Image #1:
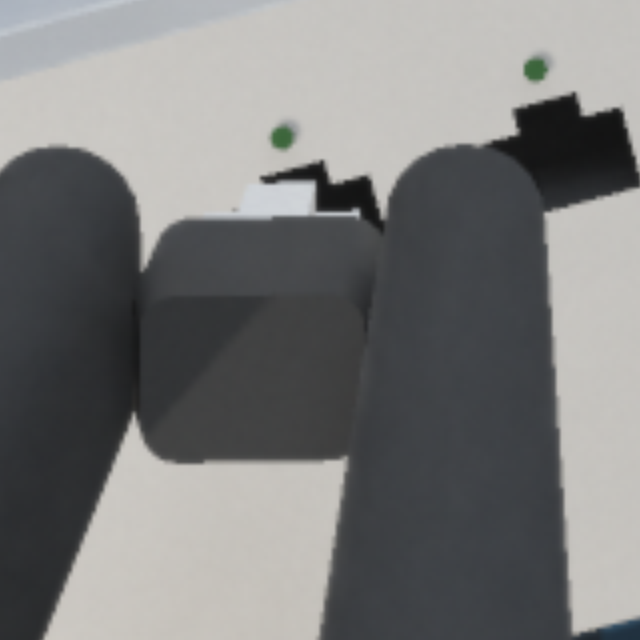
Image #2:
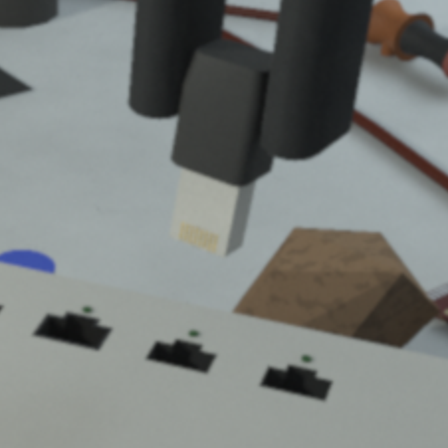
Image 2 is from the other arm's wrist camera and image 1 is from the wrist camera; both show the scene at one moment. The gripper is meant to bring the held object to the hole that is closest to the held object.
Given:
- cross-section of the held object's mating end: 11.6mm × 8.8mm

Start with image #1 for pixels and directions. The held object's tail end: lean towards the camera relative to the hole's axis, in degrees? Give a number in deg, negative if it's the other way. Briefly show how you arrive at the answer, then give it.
If it were straight, the held object would be seen about 18° from end-on
It's seen about 13° from end-on
Its tail end leans 18 - 13 = 5° towards the camera, so its tip points away from the camera
Answer: 5
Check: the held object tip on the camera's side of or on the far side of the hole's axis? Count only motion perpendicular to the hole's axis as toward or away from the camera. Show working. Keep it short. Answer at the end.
Image #1: tip at (282, 254), hole at (311, 232)
Image #2: tip at (205, 242), hole at (181, 356)
Let g be the gap along the axis, d the offset away from image #1's camera, and s the offset to the right in image #1
s ≈ -1.7 mm
In image #1 it looks 2.1 mm out along the axis: 0.29 g + 0.96 d + 0.01 s = 2.1
In image #2 it looks 21.4 mm out along the axis: 0.83 g - 0.4 d - 0.38 s = 21.4
Solving: g = 22.8 mm, d = -4.7 mm
Answer: Camera's side
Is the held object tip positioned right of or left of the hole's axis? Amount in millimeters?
1.7 mm left
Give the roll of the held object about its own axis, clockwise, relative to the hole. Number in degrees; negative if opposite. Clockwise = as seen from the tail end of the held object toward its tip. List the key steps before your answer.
Across its tip, its midline runs from (205, 255) to (360, 253)
Matched to the hole, that would run from (208, 275) to (357, 233)
So it's rolled about 15° clockwise
Answer: 15
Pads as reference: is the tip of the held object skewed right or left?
Left
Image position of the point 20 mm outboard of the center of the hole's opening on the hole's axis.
(292, 306)
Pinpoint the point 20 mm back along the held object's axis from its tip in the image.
(267, 317)
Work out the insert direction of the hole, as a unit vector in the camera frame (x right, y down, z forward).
[-0.01, -0.19, 0.98]
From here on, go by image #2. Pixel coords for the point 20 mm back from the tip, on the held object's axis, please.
(225, 140)
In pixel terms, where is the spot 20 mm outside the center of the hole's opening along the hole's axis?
(191, 266)
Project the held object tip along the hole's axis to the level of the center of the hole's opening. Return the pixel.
(192, 345)
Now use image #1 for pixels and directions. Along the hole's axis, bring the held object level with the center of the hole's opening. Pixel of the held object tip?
(305, 175)
